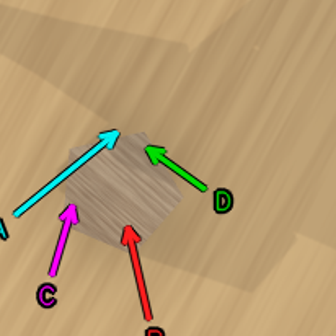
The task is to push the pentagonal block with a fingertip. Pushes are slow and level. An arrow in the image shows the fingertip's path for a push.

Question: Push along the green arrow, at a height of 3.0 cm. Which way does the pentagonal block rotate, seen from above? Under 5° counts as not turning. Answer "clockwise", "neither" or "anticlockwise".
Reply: anticlockwise

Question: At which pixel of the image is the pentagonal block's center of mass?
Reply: (117, 194)

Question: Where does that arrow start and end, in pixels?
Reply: From (204, 188) to (148, 149)
